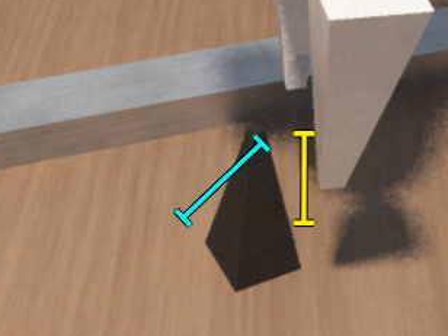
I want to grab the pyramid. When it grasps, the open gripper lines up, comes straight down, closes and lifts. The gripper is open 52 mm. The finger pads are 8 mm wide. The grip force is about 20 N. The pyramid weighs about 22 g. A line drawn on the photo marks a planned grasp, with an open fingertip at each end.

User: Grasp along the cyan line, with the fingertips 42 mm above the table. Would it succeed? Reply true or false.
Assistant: false
